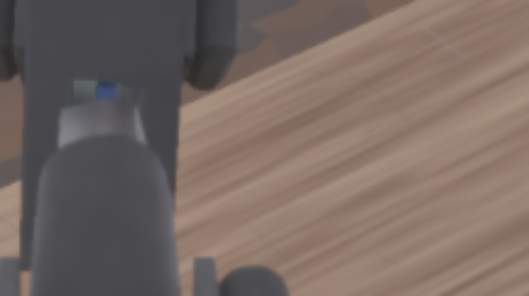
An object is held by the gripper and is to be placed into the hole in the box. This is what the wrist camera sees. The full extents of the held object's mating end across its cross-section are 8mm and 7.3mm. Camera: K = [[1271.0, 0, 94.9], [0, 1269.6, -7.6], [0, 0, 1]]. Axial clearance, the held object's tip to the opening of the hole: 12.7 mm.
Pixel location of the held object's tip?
[106, 134]

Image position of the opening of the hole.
[105, 117]

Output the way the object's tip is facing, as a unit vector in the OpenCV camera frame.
[0.01, -0.36, 0.93]

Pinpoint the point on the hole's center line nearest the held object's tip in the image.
[105, 157]

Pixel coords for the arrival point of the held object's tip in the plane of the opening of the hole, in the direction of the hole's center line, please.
[106, 96]

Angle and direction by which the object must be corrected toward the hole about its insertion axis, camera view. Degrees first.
17° clockwise

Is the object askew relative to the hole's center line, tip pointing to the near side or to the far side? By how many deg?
near side, 8°

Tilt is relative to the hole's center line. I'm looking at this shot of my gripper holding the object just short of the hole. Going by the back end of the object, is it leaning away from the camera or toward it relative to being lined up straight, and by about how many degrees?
Away from the camera, 8°

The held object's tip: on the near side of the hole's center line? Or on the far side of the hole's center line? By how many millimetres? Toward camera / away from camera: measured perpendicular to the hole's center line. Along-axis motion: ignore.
near side, 2.4 mm

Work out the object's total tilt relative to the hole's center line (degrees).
8°
